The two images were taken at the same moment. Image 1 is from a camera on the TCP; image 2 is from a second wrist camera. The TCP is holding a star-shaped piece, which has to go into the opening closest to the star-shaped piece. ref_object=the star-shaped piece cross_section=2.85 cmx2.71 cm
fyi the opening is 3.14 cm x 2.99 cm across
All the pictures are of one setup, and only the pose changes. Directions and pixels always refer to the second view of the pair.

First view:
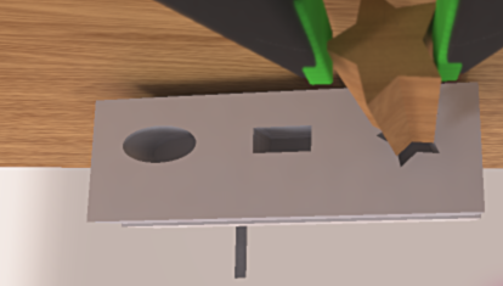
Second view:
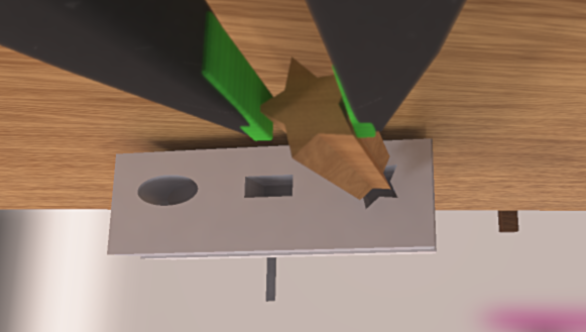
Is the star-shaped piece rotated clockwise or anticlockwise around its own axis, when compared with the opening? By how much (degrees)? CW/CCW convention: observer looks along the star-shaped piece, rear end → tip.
0°

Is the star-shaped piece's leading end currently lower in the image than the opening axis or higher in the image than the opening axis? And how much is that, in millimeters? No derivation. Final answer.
Higher, 1.7 mm

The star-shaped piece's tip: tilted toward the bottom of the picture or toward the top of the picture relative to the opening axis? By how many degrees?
Up, 4°

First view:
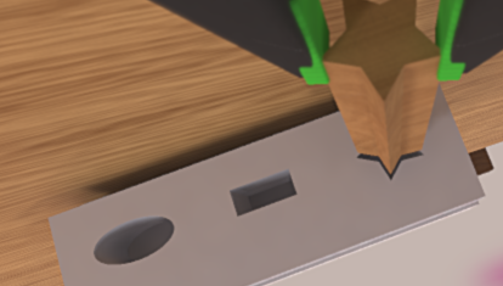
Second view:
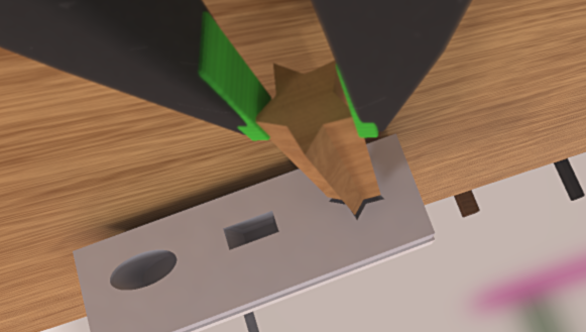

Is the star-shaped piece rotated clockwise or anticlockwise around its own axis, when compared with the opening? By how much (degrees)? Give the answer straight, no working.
0°

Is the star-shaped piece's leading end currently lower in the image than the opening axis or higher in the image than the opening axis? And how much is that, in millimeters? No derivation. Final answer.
Lower, 0.1 mm

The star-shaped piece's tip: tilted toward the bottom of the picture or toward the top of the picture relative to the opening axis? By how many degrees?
0°
